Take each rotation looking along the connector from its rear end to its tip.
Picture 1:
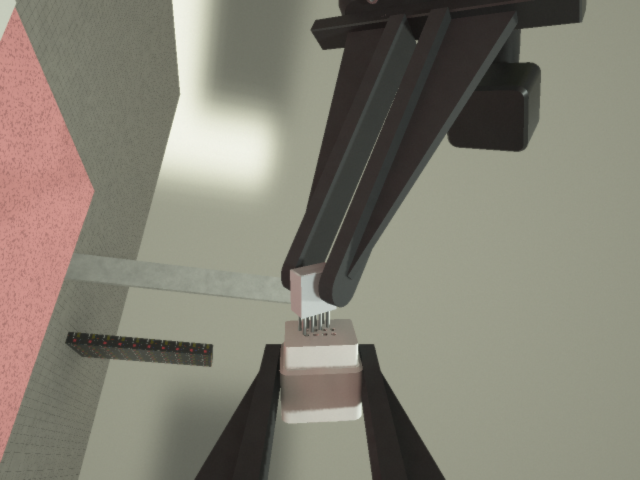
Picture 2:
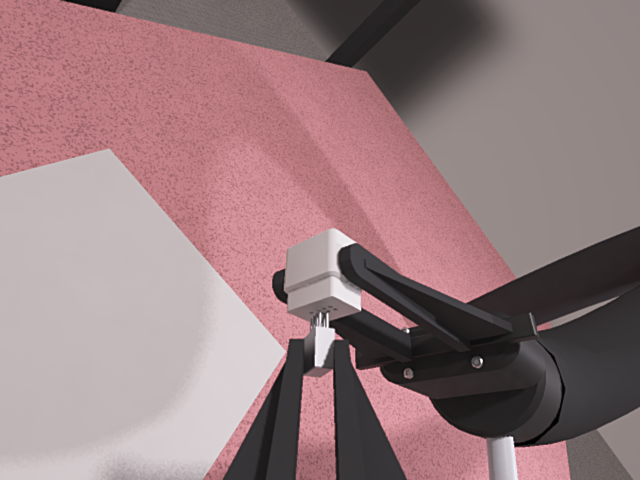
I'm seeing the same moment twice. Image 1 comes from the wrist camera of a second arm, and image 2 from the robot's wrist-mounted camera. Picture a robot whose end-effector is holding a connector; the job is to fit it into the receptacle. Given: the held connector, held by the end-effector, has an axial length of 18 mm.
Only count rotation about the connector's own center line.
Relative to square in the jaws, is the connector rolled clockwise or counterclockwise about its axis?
clockwise
